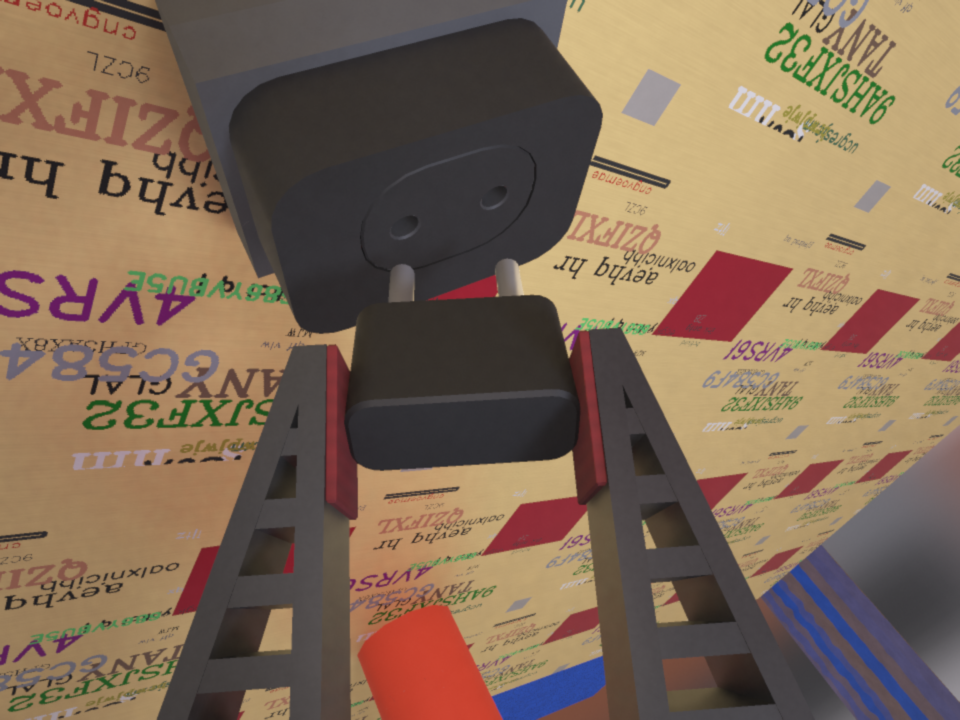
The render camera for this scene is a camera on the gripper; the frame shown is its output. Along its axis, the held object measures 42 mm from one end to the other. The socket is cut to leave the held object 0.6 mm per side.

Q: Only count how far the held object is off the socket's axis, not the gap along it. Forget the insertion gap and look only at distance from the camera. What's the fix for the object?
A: Move it away from the camera.
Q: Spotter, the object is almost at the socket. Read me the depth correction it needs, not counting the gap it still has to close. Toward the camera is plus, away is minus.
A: -2 mm
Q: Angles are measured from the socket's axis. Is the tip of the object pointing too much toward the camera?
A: No
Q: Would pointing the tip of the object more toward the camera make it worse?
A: No
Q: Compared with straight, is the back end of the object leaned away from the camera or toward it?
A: Toward the camera
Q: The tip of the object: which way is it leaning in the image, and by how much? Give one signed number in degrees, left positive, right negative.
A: -13°
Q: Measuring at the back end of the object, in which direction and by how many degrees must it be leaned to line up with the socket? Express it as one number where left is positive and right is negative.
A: -13°
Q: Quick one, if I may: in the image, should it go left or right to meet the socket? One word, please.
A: right
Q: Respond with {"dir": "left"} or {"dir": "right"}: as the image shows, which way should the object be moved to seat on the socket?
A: {"dir": "right"}
